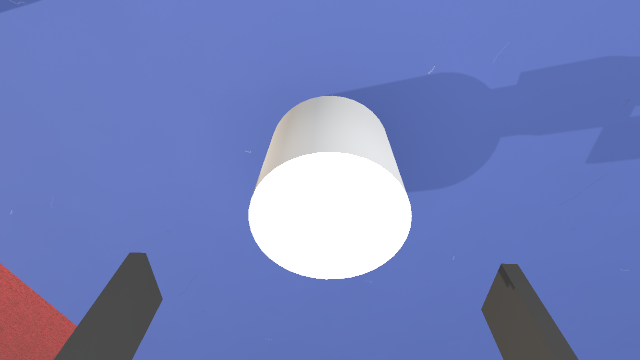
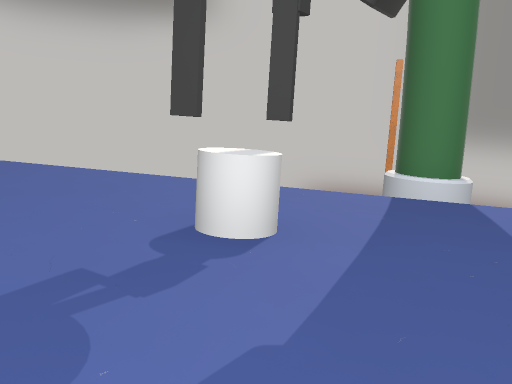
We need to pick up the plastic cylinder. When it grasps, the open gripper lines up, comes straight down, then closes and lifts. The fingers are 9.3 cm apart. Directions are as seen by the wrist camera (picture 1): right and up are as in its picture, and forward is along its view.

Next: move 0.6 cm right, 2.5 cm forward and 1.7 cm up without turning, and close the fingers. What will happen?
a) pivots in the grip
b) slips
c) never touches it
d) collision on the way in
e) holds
e

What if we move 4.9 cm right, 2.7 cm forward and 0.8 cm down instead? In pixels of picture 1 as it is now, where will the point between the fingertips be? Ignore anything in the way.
(458, 282)

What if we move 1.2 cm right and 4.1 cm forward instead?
(350, 250)

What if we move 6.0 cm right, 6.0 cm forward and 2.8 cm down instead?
(450, 302)

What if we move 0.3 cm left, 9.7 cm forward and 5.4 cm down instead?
(315, 324)

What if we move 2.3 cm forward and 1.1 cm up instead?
(321, 229)

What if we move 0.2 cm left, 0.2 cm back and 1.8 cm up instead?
(312, 217)

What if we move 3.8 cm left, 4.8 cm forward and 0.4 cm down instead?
(231, 256)

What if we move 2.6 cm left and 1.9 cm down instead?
(229, 349)
